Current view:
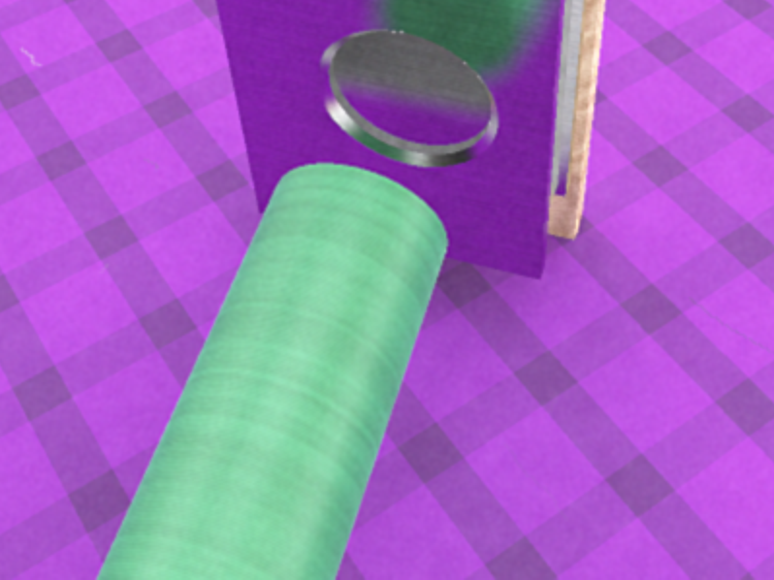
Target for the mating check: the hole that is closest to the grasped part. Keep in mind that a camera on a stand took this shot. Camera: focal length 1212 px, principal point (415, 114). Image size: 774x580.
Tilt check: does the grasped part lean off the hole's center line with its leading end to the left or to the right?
left

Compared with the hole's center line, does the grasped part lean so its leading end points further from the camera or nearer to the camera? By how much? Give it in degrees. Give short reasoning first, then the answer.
Leading end at (360, 221)
50 mm back along its center line: (249, 501)
If it were straight, that would be at (241, 490)
The difference has a component of 7.0 px further from the camera
At about 2.68 px/mm, that's 7.0 / 2.68 = 2.6 mm
Its tail end leans asin(2.6 / 50) = 3° that way, so its leading end points nearer to the camera
Final answer: 3 degrees nearer

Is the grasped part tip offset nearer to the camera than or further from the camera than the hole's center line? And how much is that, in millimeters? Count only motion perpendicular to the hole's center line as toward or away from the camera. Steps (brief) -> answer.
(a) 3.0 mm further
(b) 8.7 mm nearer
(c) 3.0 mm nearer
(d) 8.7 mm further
Leading end at (360, 221), hole at (406, 102)
Gap along the axis ≈ 25.6 mm
Pushed straight in, it lands at (407, 114)
Its miss has a component of 10.7 px further from the camera
Scale that way ≈ 3.58 px/mm
Offset = 10.7 / 3.58 = 3.0 mm
Final answer: a

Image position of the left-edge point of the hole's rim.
(328, 67)

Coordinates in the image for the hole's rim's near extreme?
(429, 48)

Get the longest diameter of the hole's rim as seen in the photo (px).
171

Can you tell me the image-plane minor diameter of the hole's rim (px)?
111

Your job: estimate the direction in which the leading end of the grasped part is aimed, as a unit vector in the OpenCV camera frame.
[0.29, -0.74, 0.60]

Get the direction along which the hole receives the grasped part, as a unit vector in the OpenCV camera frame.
[0.31, -0.70, 0.64]

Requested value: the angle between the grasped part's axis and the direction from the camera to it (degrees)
59

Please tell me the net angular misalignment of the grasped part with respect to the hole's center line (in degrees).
4
